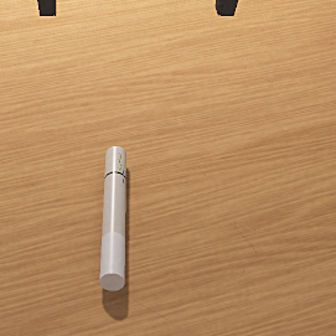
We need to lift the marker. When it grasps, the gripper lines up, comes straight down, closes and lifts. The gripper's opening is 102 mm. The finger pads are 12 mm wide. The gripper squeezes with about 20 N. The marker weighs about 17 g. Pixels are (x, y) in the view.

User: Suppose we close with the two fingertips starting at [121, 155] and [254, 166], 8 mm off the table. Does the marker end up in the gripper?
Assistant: No.
